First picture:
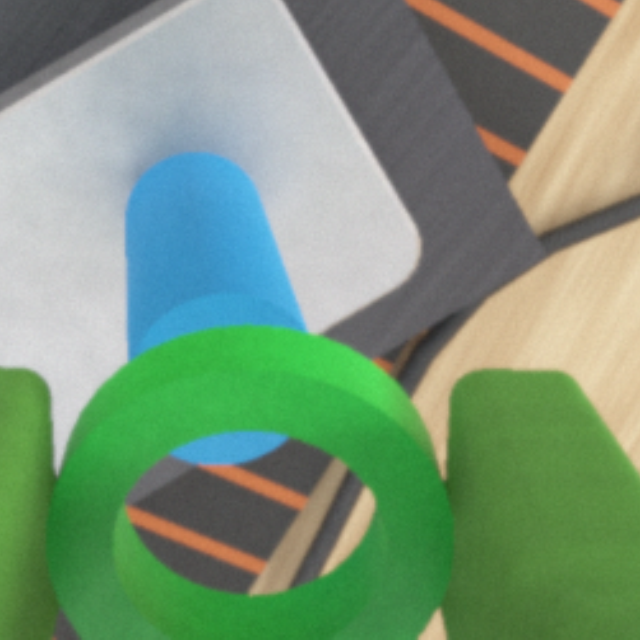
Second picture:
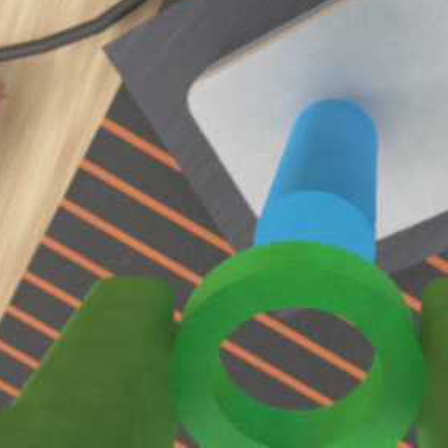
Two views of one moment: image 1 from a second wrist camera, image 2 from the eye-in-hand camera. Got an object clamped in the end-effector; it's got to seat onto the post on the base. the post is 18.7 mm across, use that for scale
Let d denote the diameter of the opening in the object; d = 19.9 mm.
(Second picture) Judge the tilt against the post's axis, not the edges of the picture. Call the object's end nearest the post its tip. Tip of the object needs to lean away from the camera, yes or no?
No
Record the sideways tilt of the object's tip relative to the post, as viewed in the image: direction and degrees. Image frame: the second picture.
Left, 7°
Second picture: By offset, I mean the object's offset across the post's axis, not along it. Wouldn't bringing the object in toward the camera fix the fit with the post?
Yes
